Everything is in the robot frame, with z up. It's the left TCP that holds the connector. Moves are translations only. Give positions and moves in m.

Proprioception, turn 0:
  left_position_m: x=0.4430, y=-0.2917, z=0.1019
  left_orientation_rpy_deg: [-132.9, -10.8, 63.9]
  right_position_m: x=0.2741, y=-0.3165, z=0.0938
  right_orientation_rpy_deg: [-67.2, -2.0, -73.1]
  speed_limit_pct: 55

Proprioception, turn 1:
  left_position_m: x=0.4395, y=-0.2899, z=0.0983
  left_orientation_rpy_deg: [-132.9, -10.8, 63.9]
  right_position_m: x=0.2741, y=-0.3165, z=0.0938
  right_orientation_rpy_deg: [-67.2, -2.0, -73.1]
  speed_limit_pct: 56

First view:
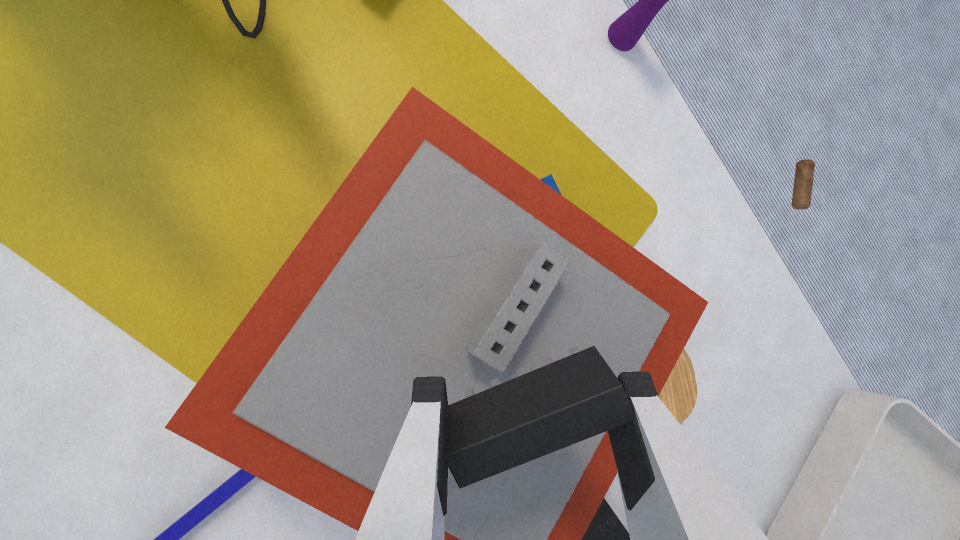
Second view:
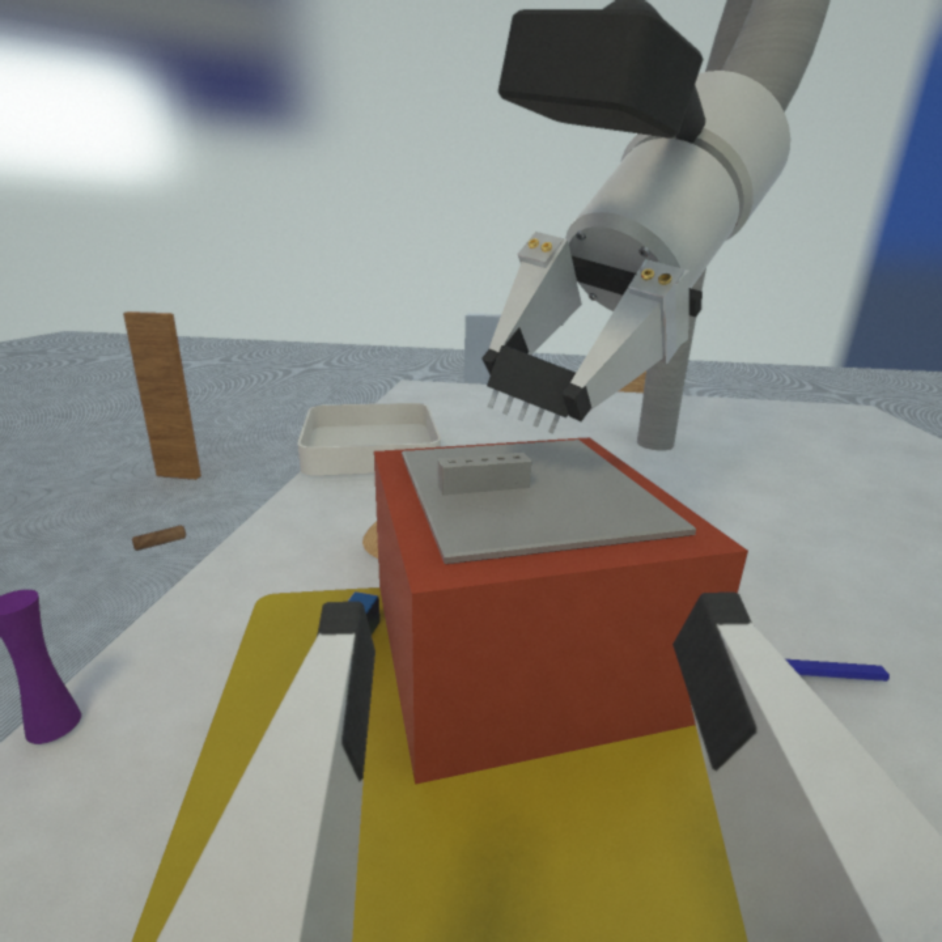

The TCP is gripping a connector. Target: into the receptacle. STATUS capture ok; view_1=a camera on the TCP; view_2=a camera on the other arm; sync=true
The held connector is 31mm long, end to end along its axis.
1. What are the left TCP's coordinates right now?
x=0.4395, y=-0.2899, z=0.0983
